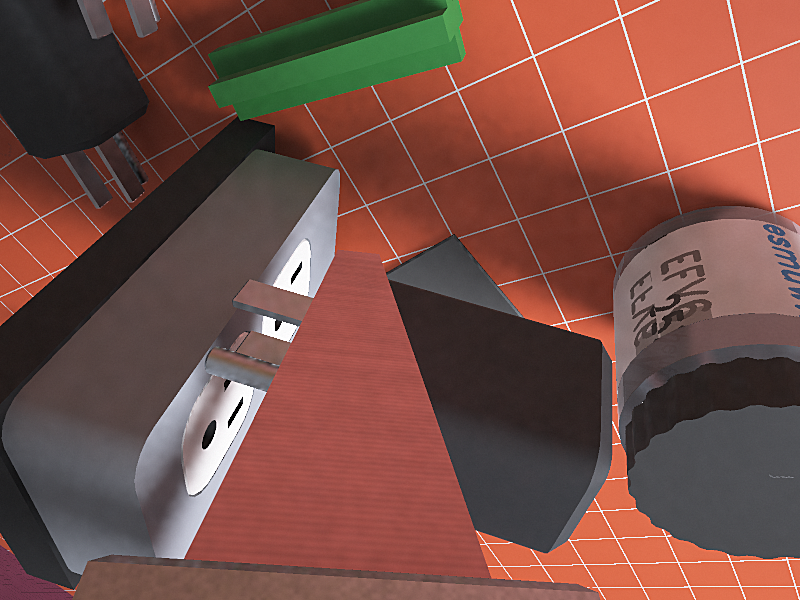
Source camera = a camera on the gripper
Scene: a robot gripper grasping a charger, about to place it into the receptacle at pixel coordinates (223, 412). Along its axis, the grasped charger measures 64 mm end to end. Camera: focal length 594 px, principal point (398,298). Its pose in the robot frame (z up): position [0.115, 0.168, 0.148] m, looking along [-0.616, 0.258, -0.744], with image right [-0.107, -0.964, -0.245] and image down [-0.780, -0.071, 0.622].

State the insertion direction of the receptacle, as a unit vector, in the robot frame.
[0.24, 0.97, 0.00]

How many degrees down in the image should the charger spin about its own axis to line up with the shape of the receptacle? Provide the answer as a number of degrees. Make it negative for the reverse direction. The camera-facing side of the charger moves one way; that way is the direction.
2

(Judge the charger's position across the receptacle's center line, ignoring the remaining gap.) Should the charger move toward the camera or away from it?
away

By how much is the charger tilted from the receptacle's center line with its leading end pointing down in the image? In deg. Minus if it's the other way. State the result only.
-1

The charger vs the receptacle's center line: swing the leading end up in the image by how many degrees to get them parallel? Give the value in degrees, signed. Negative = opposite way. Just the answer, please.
-1

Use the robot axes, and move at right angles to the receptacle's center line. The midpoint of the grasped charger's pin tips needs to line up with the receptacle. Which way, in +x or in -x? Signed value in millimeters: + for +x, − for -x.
-23.8

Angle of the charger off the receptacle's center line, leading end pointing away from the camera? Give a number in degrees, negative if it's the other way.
1

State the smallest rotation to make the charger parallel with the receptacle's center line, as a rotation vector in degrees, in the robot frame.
[2, 0, 0]

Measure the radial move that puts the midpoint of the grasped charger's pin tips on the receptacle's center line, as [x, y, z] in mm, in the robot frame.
[-23.8, 6.0, -1.1]
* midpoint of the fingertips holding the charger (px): (348,338)
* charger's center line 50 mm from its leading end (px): (503,422)
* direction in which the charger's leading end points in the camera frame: [-0.95, -0.28, 0.13]
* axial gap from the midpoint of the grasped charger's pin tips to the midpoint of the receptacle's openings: 3.0 mm
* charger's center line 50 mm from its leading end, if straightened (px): (504,415)
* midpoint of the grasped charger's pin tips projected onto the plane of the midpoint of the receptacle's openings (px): (211,332)
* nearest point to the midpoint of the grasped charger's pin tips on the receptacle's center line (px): (236,416)
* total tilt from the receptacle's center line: 2°
